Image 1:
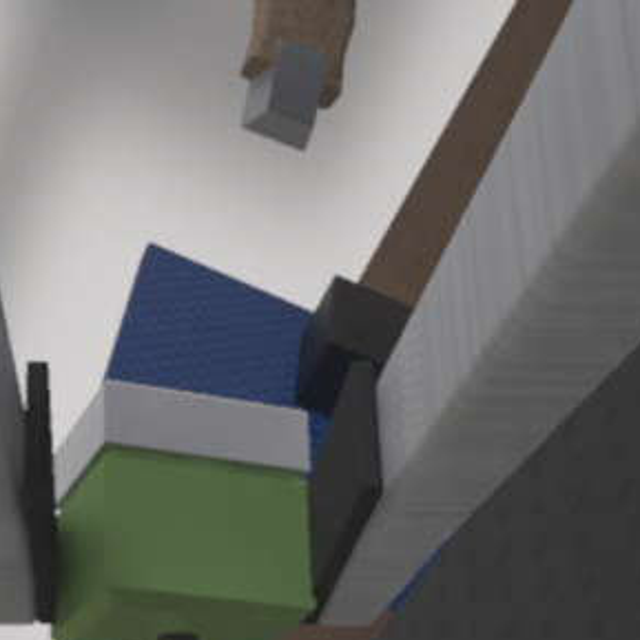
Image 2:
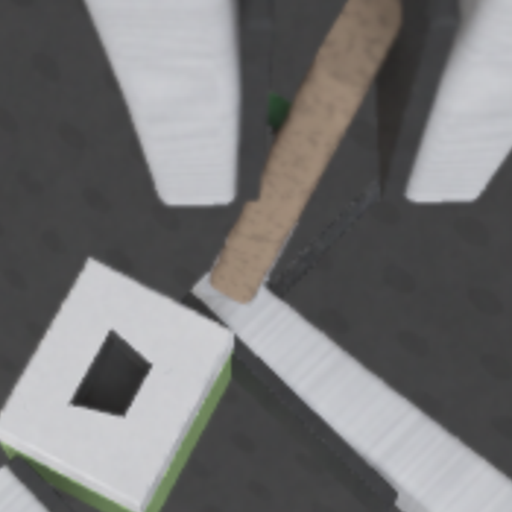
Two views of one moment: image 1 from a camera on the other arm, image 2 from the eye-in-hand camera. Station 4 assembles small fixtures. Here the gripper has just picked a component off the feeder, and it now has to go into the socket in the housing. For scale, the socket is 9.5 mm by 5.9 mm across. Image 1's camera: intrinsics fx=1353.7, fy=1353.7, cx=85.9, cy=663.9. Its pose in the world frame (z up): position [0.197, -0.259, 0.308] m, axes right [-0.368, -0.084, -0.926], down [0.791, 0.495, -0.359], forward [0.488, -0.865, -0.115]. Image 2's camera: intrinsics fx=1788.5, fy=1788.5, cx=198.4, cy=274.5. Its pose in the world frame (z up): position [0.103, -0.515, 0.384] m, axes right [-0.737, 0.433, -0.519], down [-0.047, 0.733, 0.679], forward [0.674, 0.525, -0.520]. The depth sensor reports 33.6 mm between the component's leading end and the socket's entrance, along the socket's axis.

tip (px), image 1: (281, 129)
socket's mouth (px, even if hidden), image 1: (175, 432)
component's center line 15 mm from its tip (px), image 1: (304, 16)
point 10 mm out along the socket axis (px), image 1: (174, 351)
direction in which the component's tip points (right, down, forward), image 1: [-0.21, 0.95, -0.22]
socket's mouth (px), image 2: (114, 378)
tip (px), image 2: (241, 272)
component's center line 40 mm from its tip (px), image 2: (343, 72)
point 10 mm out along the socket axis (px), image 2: (109, 357)
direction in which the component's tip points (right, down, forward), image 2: [-0.17, 0.38, 0.91]
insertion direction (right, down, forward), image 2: [0.00, 0.28, 0.96]
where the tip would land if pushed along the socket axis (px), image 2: (236, 355)
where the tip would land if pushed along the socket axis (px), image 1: (291, 400)
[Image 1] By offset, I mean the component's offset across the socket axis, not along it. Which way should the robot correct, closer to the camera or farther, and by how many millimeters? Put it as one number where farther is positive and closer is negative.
+6.5 mm
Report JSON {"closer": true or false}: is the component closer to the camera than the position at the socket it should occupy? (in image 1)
{"closer": true}
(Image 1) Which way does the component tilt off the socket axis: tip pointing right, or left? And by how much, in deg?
left, 12 degrees
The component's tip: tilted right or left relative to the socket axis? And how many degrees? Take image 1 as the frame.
left, 12 degrees
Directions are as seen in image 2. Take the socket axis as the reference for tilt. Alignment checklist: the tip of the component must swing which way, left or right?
right
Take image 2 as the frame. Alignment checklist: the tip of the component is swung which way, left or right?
left
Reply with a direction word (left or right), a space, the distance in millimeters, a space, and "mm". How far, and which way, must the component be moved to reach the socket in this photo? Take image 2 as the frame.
left 14.0 mm
